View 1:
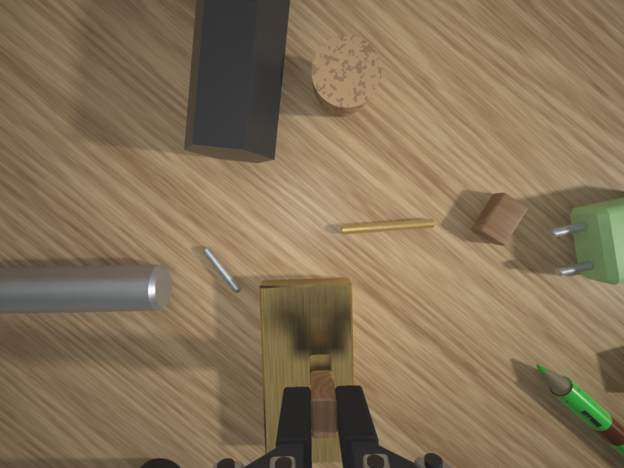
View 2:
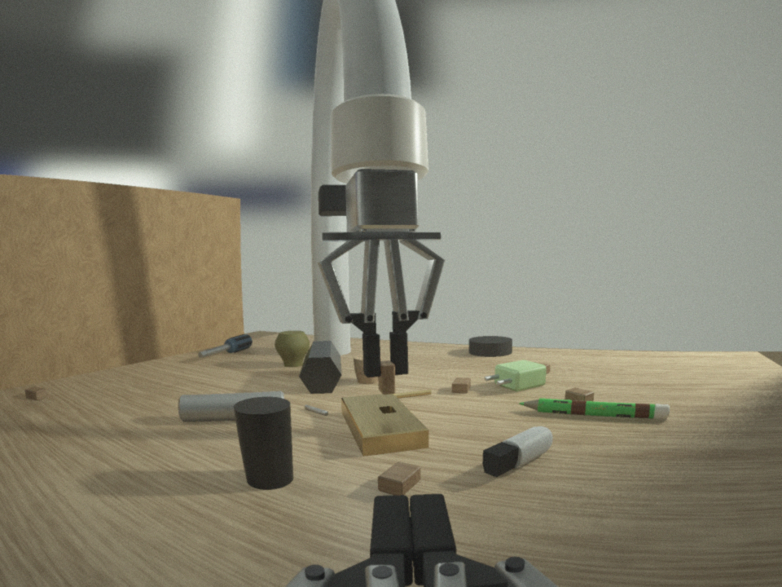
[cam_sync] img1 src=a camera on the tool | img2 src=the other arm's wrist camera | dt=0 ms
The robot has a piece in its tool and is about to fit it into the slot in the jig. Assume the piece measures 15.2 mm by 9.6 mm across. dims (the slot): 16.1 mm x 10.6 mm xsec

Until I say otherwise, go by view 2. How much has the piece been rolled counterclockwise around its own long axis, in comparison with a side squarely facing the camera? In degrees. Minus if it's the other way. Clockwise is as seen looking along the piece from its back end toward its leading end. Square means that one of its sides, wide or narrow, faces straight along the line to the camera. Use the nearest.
+13.9
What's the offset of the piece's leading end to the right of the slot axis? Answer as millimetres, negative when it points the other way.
-0.1
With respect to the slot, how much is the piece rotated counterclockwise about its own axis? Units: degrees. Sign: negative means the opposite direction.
0.0
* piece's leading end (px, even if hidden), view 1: [321, 386]
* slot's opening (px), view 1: [320, 371]
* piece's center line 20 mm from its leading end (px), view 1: [324, 416]
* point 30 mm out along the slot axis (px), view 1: [323, 410]
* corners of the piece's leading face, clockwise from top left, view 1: [311, 371], [331, 370], [331, 401], [312, 402]
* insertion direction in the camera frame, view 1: [0.00, -0.06, 1.00]
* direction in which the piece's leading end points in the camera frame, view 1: [0.00, -0.06, 1.00]
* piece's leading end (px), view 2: [386, 391]
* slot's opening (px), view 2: [387, 409]
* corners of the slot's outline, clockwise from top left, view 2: [377, 407], [391, 405], [397, 412], [382, 413]
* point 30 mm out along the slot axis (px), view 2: [386, 370]
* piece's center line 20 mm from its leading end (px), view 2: [386, 364]
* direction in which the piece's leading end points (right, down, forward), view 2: [0.02, 1.00, 0.06]
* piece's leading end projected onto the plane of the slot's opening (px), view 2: [387, 409]
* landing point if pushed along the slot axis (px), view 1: [320, 370]
